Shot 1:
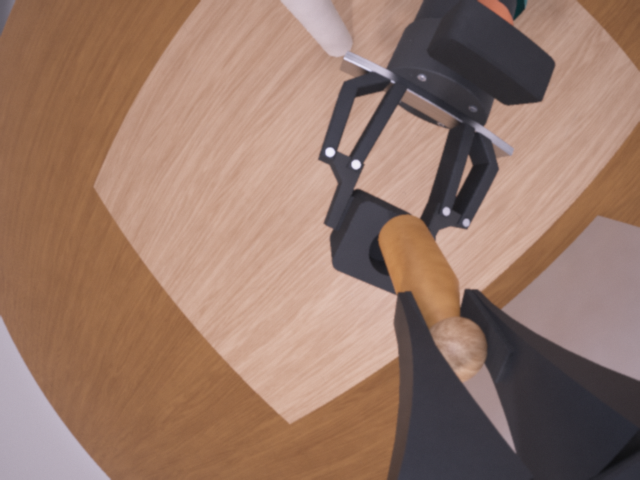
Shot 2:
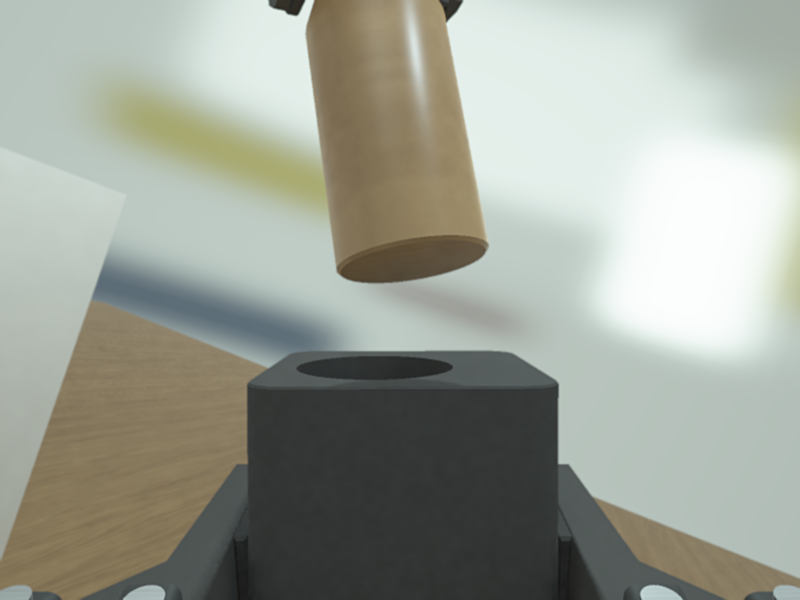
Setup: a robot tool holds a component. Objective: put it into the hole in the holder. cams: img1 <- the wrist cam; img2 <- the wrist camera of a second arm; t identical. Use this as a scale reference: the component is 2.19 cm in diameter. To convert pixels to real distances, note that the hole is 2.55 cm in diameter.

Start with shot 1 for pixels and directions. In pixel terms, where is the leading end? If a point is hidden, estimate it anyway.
(402, 236)
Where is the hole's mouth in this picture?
(394, 252)
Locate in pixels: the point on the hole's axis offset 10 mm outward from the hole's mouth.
(398, 259)
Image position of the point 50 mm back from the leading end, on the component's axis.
(441, 320)
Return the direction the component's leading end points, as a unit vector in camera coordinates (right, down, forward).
[-0.04, -0.53, 0.85]
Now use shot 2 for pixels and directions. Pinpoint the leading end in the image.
(413, 264)
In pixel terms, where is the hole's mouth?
(375, 366)
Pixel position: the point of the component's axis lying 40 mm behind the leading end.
(373, 19)
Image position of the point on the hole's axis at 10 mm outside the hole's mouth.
(375, 305)
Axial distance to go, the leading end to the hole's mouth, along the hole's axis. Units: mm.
16.3 mm
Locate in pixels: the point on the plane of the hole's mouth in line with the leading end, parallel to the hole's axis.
(413, 378)
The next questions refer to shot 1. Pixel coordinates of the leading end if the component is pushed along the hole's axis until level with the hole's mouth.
(394, 226)
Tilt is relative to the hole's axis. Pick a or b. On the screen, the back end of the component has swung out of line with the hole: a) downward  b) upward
a
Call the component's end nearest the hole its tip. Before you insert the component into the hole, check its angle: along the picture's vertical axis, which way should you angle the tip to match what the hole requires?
Down
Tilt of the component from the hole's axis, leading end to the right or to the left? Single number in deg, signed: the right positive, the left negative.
-2
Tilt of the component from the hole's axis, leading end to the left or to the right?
left
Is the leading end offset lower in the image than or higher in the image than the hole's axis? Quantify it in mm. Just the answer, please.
higher, 13.0 mm
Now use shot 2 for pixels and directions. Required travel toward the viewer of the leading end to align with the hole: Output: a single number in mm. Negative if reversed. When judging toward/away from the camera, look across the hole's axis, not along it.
-11.6
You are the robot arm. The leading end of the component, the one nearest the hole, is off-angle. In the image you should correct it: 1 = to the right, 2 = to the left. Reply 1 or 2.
2
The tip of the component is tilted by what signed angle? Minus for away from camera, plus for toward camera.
+13°
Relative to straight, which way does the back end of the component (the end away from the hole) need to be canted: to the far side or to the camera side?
Camera side
